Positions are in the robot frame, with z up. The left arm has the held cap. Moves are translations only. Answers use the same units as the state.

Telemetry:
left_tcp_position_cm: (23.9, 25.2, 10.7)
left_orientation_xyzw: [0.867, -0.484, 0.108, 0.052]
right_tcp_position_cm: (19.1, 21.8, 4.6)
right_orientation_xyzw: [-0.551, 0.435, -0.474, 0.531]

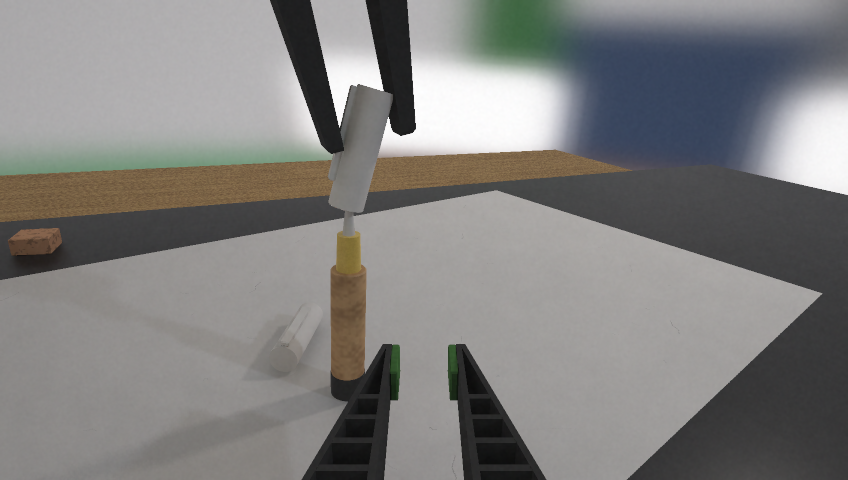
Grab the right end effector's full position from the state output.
(19.1, 21.8, 4.6)
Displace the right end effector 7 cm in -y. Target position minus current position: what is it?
(0.0, -7.0, 0.0)
